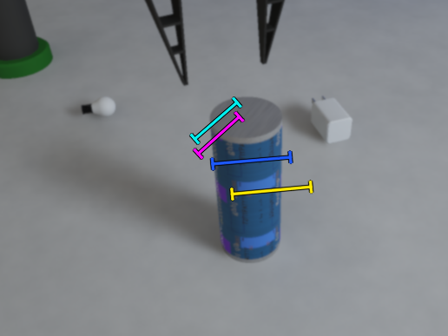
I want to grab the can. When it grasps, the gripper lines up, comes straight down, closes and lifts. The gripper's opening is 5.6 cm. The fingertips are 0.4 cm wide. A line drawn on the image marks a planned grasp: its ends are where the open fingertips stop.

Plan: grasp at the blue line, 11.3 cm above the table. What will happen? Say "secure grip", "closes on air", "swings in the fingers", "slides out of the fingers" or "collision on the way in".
slides out of the fingers
